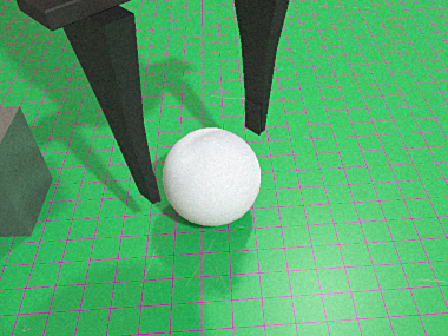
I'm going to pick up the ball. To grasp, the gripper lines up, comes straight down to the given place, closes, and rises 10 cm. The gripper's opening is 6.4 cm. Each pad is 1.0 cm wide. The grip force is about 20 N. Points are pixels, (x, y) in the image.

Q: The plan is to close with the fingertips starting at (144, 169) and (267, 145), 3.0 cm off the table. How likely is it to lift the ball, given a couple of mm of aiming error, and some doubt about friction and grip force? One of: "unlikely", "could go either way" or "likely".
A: likely
